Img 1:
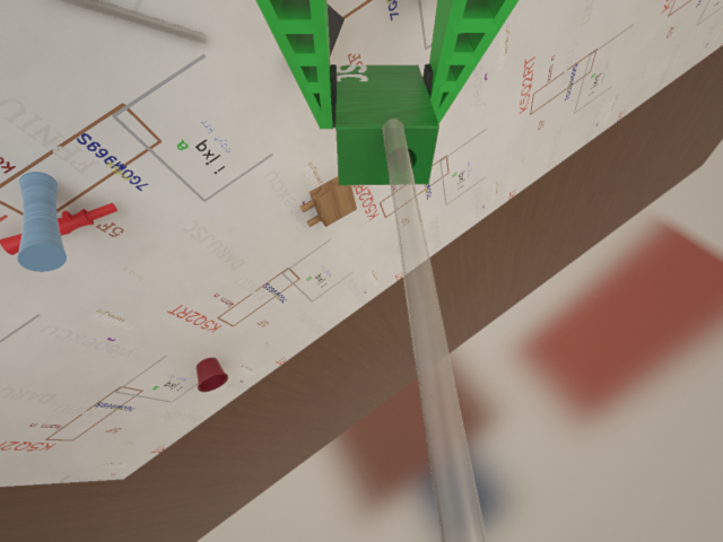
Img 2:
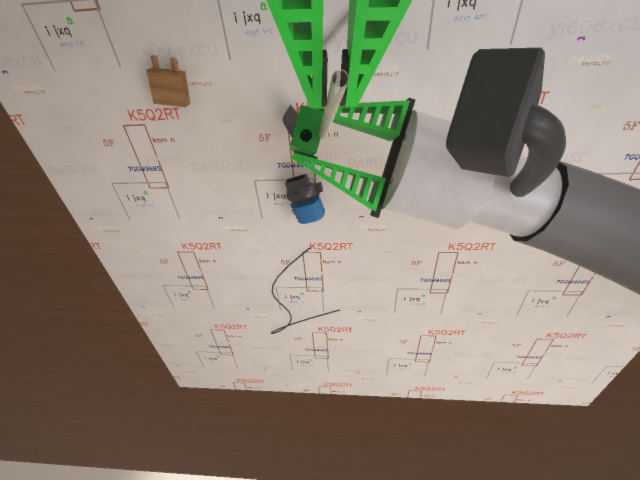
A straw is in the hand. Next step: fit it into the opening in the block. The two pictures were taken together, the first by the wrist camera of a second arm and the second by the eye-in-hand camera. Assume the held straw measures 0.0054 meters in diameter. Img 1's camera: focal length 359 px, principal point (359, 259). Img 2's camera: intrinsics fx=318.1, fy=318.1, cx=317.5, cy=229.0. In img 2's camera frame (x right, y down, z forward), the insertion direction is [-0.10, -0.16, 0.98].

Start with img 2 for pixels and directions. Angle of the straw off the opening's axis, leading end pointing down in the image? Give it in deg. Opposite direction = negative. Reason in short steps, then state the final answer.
Leading end at (323, 134)
50 mm back along its center line: (327, 122)
If it were straight, that would be at (334, 122)
The difference has a component of 0.6 px up in the image
At about 1.92 px/mm, that's 0.6 / 1.92 = 0.3 mm
Its back end leans asin(0.3 / 50) = 0° that way
So: 0
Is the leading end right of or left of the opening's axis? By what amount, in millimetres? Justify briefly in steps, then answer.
Leading end at (323, 134), opening at (306, 135)
Gap along the axis ≈ 1.9 mm
Pushed straight in, it lands at (322, 135)
Its miss has a component of 16.9 px right
Scale that way ≈ 1.42 px/mm
Offset = 16.9 / 1.42 = 11.9 mm
So: 11.9 mm right
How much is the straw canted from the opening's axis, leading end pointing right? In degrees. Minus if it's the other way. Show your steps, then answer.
Leading end at (323, 134)
50 mm back along its center line: (327, 122)
If it were straight, that would be at (334, 122)
The difference has a component of 6.9 px left
At about 1.82 px/mm, that's 6.9 / 1.82 = 3.8 mm
Its back end leans asin(3.8 / 50) = 4° that way, so its leading end points right
So: +4
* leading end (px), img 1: (392, 128)
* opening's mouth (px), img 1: (401, 160)
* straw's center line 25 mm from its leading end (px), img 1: (403, 192)
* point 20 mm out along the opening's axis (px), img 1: (409, 205)
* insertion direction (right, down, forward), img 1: [-0.03, -0.75, 0.66]
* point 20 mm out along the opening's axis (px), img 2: (308, 131)
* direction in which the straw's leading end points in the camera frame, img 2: [-0.03, -0.16, 0.99]
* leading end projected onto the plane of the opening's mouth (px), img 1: (392, 124)
